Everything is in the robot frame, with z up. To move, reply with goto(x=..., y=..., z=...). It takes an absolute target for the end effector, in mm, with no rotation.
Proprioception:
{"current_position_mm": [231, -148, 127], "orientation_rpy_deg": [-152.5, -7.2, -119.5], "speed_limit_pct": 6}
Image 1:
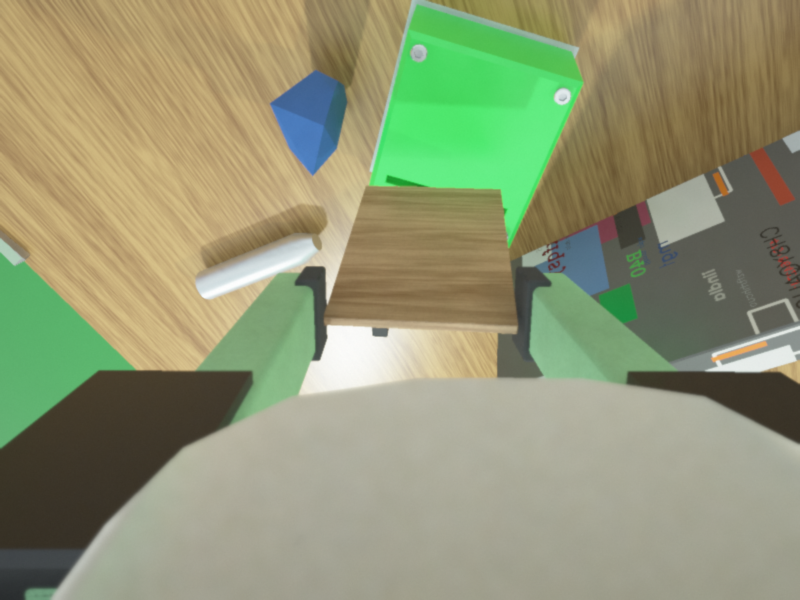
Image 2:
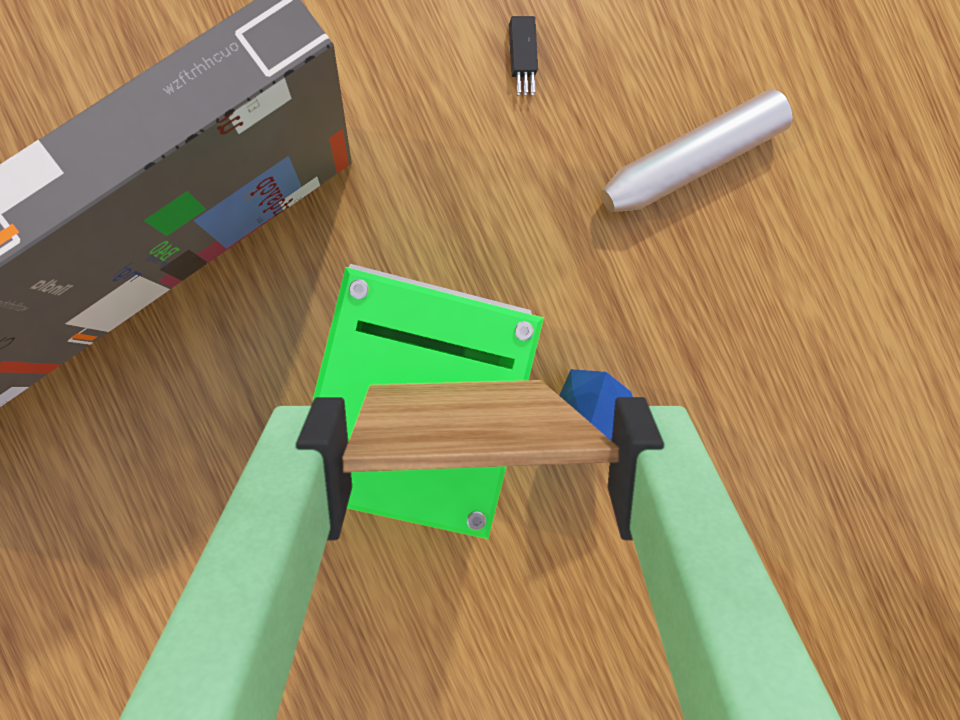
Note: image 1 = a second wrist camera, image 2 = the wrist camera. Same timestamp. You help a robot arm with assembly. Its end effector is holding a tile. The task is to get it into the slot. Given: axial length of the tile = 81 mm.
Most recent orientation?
[-152.5, -7.2, -119.5]

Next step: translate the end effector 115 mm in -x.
goto(x=116, y=-148, z=127)
